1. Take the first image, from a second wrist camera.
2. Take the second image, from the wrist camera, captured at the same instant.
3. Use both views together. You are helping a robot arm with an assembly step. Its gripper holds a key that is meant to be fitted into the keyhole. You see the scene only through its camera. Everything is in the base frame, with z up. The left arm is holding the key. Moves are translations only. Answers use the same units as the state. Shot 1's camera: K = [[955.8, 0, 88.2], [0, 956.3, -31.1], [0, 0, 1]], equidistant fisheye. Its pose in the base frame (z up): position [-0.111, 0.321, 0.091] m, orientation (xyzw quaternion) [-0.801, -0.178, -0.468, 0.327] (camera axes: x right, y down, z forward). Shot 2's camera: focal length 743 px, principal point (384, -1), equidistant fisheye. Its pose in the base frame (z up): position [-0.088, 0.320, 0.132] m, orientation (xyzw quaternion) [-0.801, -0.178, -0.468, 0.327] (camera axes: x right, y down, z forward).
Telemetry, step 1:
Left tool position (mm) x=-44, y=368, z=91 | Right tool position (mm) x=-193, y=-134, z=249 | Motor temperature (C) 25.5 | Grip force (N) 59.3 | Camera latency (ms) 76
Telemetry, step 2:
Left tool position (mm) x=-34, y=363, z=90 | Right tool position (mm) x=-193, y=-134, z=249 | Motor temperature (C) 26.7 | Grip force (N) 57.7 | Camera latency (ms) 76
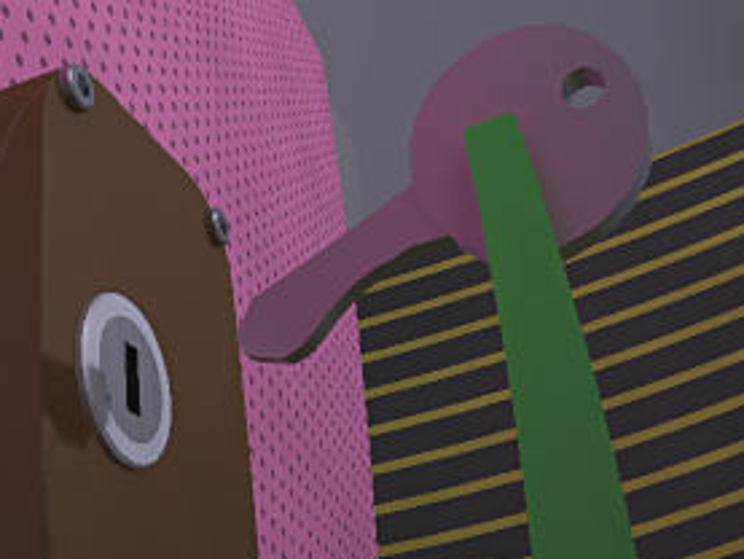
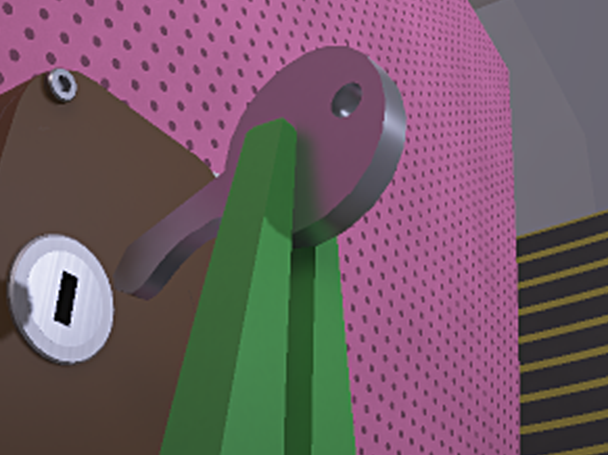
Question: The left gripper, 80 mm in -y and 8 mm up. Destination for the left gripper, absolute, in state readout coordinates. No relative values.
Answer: x=-34, y=283, z=98
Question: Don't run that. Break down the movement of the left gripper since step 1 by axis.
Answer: x=10, y=-5, z=-1
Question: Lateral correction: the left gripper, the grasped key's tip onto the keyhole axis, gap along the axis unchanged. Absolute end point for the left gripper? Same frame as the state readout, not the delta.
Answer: x=-33, y=363, z=90
